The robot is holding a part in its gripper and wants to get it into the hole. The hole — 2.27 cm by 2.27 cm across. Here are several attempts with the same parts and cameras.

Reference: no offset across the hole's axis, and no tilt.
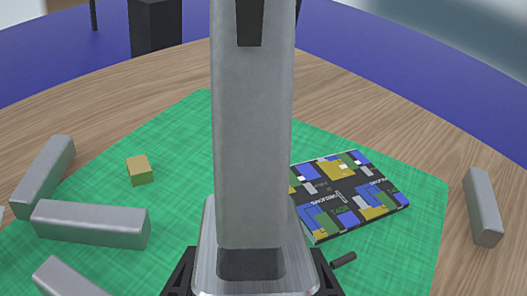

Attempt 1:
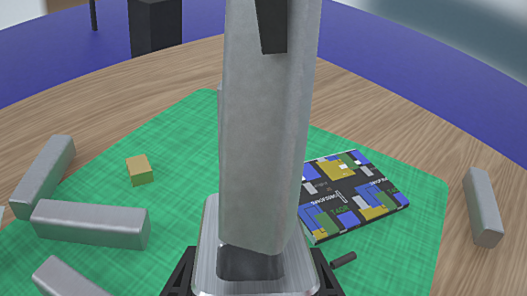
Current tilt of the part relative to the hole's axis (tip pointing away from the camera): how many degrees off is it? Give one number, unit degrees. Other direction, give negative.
2
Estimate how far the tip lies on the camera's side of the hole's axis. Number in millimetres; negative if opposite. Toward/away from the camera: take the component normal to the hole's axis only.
0.0
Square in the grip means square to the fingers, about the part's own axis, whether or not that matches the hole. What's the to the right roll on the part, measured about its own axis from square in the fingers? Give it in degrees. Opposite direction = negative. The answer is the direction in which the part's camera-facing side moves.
-24
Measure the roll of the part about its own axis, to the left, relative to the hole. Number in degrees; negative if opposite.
24
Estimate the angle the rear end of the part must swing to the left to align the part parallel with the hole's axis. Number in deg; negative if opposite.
3
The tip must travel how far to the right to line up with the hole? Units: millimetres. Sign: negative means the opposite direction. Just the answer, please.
-2.5

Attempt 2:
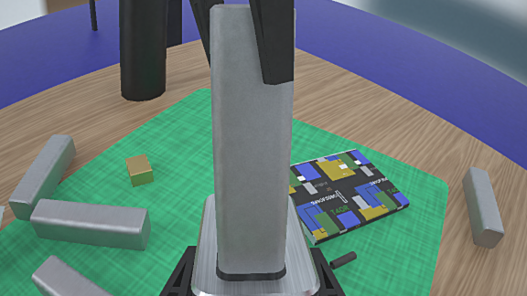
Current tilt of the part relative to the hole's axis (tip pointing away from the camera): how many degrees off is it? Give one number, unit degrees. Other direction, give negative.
0
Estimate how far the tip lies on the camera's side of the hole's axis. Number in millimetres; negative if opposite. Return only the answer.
0.0
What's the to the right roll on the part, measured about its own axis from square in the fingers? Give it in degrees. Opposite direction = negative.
-27
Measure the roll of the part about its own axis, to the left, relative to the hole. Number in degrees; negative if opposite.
0
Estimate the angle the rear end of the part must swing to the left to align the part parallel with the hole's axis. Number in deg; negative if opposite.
0
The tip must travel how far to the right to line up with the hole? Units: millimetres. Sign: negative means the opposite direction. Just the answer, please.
-0.1

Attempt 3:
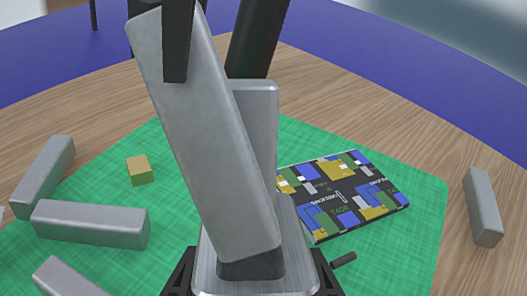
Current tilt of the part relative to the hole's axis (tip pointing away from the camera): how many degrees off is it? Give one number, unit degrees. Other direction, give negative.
-4
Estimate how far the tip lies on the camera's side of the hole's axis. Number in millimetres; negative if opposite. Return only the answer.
-2.4
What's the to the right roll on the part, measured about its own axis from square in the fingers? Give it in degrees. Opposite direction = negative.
1
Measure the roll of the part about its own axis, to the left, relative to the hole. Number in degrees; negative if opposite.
0
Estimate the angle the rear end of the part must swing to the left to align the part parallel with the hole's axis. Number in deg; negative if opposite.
-19
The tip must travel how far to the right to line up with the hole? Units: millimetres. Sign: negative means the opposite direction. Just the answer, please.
-0.1

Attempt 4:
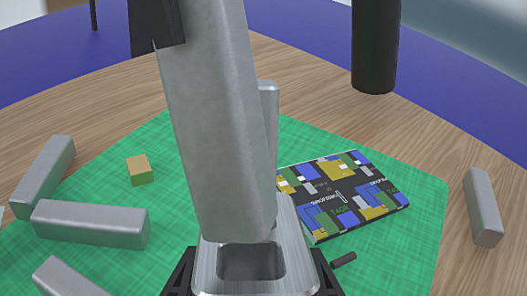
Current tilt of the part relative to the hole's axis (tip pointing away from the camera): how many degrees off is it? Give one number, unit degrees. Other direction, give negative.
0
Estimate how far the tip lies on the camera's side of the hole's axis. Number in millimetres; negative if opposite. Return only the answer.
0.2
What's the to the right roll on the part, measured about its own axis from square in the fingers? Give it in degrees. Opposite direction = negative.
5
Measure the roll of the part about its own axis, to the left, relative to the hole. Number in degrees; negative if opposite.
20
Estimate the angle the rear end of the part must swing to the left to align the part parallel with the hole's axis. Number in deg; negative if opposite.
-10
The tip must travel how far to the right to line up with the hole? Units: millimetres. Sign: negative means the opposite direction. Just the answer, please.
2.8

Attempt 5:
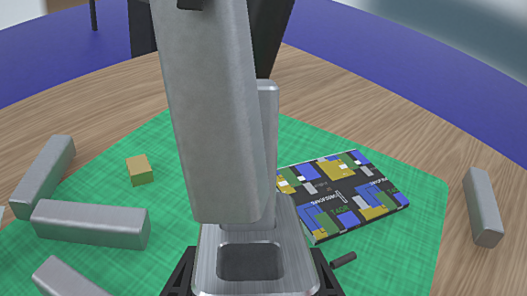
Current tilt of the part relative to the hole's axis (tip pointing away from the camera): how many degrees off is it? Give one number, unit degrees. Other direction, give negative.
2
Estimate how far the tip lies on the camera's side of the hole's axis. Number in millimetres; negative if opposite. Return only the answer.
-0.4
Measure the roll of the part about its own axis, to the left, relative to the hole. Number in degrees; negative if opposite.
14
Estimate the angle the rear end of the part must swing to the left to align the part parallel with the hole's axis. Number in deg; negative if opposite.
-7
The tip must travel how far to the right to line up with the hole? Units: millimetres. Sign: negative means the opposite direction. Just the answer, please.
5.6

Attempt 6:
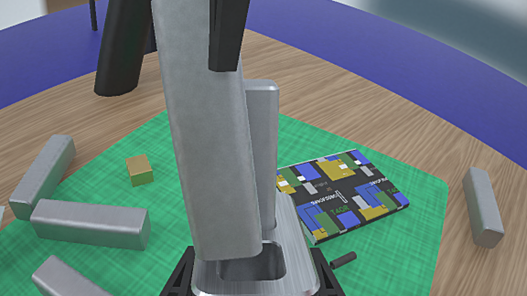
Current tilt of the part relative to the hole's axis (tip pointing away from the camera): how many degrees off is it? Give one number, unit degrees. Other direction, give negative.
-3
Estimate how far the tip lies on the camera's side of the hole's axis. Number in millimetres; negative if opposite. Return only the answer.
-0.8
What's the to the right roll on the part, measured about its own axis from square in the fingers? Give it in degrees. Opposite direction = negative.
-29
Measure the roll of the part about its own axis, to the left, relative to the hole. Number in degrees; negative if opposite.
2
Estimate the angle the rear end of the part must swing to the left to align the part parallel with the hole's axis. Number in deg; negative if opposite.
-7
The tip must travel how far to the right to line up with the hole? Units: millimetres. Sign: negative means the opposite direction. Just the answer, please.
7.0

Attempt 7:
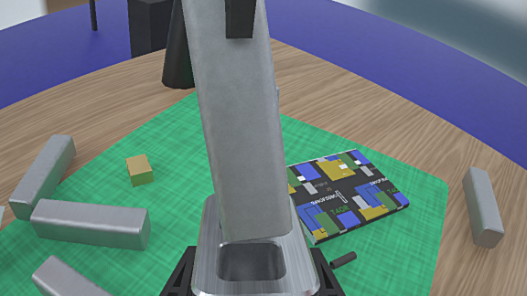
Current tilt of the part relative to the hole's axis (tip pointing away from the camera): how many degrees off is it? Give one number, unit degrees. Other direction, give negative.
-4
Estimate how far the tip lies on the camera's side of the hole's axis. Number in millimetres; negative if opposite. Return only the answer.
-0.2
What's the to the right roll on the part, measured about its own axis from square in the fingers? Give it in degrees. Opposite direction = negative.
-16
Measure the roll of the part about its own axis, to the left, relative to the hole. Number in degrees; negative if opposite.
1
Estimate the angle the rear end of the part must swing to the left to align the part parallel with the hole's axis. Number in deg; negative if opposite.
-8
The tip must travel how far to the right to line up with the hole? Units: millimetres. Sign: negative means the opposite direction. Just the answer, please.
-2.4
